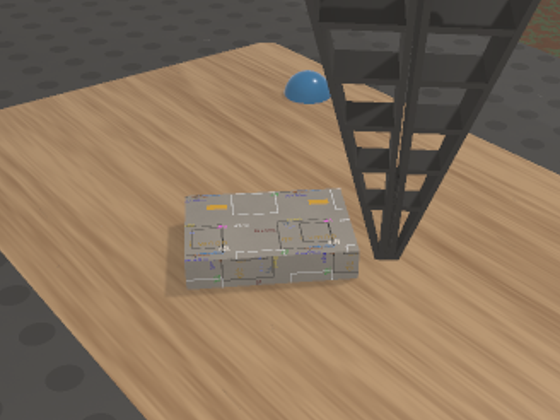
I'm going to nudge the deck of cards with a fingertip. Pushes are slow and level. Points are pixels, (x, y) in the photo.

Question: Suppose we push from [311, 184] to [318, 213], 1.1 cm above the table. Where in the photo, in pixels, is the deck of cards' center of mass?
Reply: [268, 235]

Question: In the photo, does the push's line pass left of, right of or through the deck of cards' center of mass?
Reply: Right of it

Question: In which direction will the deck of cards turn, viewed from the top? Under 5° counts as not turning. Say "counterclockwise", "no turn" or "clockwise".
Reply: clockwise
